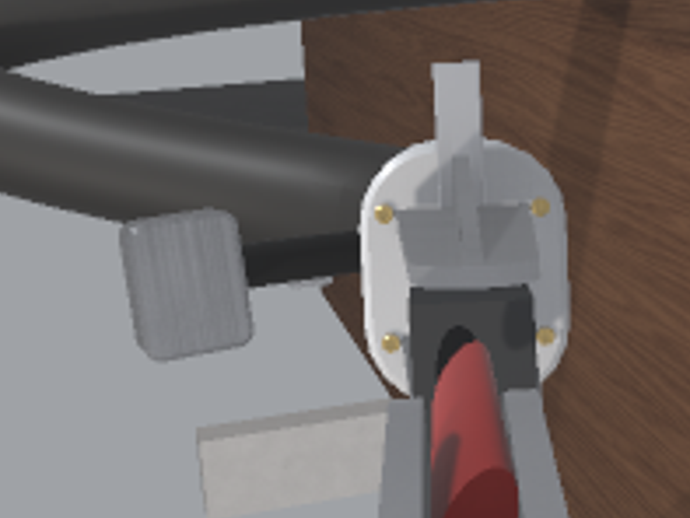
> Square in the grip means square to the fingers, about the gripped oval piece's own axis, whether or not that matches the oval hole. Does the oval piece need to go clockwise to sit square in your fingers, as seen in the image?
No
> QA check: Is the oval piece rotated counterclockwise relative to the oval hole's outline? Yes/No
No
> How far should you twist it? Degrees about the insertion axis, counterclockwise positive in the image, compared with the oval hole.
+26
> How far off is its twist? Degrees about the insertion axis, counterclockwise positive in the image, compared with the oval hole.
-26
